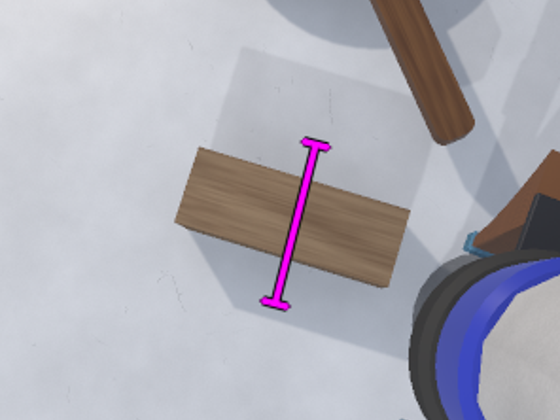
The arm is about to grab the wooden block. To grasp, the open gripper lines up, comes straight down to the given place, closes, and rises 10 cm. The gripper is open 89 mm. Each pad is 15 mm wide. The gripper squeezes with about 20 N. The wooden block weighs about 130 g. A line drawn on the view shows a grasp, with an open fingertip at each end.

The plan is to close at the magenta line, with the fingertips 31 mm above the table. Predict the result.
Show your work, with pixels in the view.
Open fingertips: (275, 303) and (315, 144)
Way in: clear.
The fingers overlap it by 14 mm from their tips.
Width at the pads: 42 mm
Once gripped, the pads press on it head-on.
Weight: about 130 g
Center of mass: (293, 220), 2 mm horizontally from the middle of where it's gripped
The pads can hold that.
Answer: It's held firmly, and lifts cleanly.
